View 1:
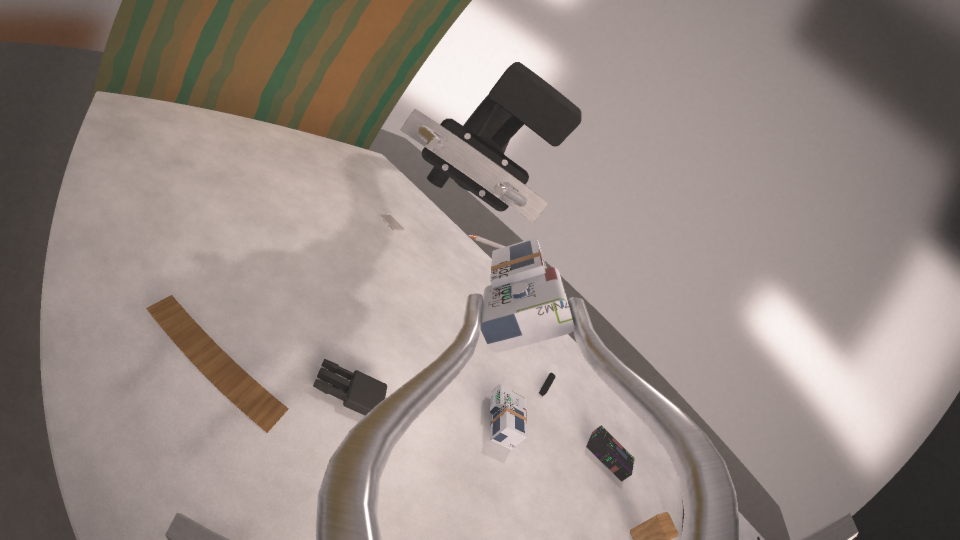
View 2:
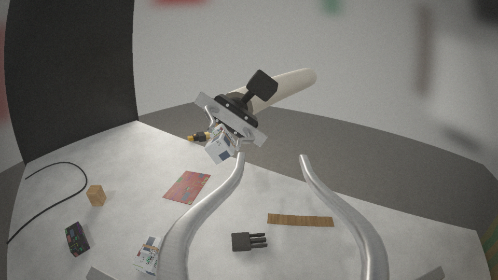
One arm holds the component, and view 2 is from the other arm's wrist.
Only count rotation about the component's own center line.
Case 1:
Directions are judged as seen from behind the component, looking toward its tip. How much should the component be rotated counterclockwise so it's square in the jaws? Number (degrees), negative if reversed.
-21.4
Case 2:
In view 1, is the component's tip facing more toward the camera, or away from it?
away
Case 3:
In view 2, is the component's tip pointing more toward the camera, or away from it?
toward
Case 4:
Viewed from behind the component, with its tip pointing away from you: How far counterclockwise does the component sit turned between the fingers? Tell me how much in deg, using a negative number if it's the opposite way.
21.4
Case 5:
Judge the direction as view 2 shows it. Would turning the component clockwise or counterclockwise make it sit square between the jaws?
counterclockwise
